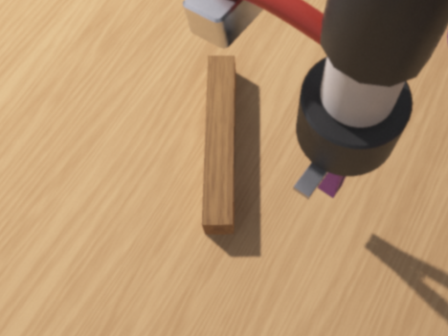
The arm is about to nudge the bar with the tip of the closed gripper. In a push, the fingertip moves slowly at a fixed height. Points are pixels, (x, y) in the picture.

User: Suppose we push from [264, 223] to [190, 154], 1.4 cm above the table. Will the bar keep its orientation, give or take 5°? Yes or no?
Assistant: No
